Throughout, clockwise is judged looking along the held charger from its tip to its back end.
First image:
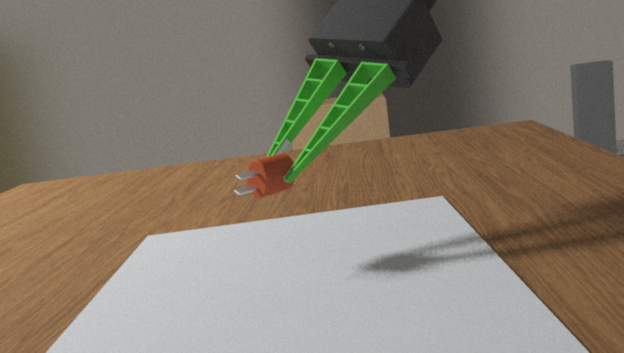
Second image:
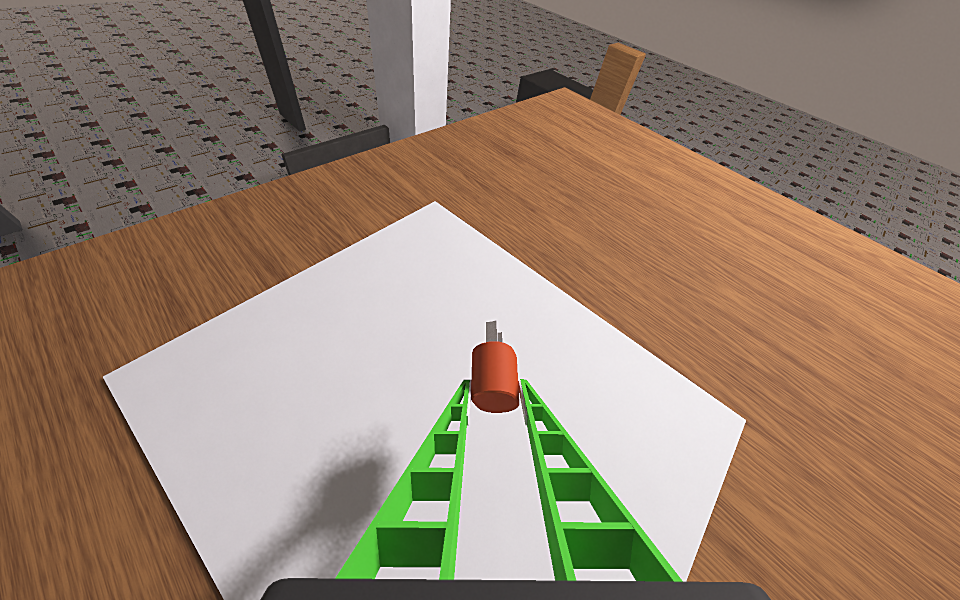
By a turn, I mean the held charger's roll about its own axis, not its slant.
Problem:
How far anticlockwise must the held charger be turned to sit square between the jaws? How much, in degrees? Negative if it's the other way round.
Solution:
16
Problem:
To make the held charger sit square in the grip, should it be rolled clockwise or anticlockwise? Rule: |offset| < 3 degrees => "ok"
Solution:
Anticlockwise
